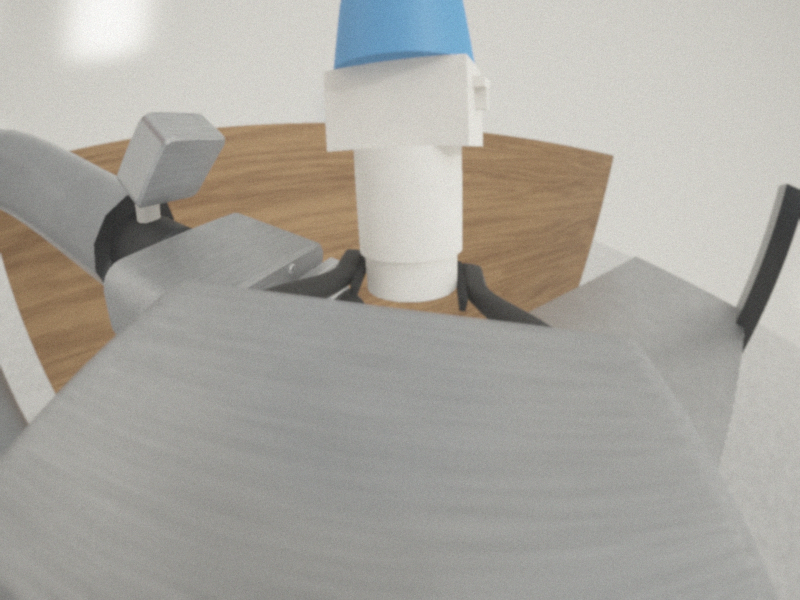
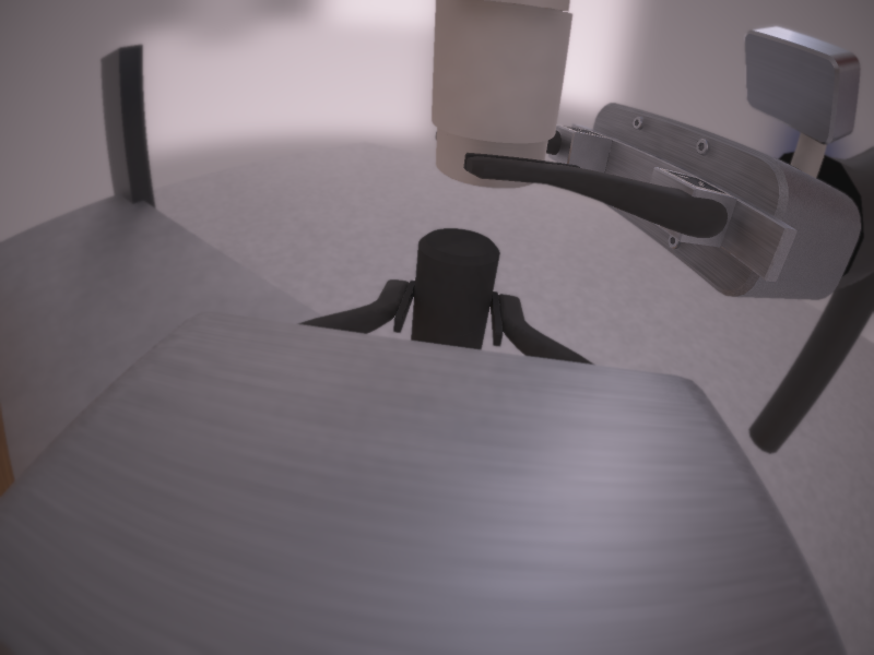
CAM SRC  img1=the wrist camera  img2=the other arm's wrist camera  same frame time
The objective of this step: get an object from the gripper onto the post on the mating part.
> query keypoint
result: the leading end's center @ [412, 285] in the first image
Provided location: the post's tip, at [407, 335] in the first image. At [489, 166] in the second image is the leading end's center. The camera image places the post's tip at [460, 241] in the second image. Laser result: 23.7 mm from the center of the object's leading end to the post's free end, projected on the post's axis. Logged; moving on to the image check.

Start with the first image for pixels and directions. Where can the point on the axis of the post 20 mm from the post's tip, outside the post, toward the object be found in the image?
[413, 288]
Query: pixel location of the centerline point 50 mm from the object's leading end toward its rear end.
[406, 132]
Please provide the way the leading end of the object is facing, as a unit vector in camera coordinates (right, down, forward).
[0.04, 0.92, 0.39]
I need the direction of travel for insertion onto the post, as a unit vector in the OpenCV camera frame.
[-0.10, 0.87, 0.47]
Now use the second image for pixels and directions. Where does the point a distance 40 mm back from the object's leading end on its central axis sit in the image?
[502, 24]
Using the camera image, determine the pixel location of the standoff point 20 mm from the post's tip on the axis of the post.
[468, 177]
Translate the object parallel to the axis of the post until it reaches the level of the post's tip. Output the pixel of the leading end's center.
[477, 242]
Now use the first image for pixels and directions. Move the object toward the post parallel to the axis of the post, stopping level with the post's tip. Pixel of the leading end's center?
[404, 343]
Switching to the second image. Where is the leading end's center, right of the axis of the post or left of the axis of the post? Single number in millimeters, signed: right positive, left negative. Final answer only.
5
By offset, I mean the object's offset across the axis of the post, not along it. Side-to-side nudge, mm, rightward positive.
-5 mm
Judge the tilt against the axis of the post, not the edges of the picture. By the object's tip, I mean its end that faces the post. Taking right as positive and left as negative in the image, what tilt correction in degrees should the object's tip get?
-2°
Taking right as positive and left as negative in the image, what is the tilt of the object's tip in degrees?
2°
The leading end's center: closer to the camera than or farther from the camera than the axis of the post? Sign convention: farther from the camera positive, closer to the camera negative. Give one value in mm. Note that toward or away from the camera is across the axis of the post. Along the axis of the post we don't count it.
1
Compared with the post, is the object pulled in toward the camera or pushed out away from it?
Pushed out
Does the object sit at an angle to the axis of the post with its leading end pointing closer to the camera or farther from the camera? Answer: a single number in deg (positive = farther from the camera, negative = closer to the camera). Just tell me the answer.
10
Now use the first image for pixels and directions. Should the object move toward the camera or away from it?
away
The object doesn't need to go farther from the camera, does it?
Yes, it does.
